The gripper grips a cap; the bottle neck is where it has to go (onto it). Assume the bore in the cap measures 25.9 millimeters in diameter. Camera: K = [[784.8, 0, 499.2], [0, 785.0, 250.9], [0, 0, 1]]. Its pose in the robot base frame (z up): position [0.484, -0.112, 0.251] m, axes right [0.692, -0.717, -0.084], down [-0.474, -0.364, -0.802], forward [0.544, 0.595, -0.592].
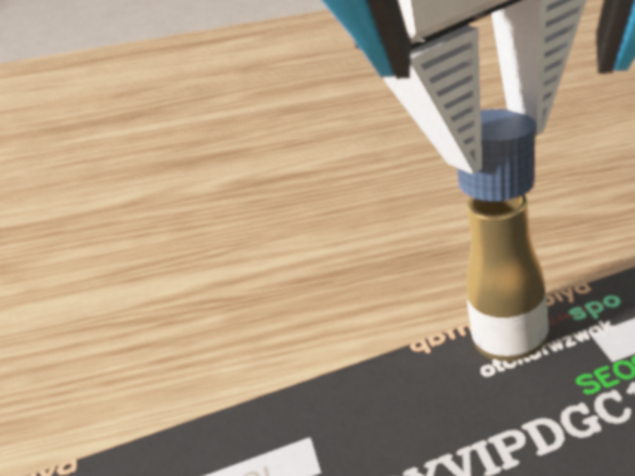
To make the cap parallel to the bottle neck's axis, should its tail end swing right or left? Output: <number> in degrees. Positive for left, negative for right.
5
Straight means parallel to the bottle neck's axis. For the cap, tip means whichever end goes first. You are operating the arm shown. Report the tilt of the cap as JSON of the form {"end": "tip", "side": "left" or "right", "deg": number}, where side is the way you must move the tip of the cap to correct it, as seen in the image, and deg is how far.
{"end": "tip", "side": "right", "deg": 5}
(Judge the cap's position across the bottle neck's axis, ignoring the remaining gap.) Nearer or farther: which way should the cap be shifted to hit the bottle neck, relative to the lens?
Nearer
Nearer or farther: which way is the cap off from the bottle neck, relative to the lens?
Farther
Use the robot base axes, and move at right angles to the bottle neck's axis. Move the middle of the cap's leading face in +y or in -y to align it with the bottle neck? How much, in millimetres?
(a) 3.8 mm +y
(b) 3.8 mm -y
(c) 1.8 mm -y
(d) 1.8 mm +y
c
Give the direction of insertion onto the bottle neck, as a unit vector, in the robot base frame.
[0.00, 0.00, -1.00]
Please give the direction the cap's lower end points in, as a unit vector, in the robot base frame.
[-0.10, 0.01, -0.99]
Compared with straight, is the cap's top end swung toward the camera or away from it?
The top end is swung away from the camera.
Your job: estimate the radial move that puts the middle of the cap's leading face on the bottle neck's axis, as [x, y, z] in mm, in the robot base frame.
[-2.3, -1.8, 0.0]
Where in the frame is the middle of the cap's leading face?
[496, 182]
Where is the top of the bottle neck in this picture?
[497, 201]
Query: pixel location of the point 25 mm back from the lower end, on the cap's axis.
[495, 126]
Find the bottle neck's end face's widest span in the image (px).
58 px
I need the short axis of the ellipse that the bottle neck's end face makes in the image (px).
31 px
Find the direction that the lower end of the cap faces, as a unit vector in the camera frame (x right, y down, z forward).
[0.01, 0.84, 0.54]
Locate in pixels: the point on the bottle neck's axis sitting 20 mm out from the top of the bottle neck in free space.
[492, 159]
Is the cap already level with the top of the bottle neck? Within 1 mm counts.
no
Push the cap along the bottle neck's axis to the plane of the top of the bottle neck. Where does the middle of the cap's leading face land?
[497, 197]
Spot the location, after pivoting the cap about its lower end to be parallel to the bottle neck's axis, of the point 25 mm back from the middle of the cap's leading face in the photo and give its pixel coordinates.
[490, 128]
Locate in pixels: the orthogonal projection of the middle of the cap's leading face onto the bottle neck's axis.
[495, 186]
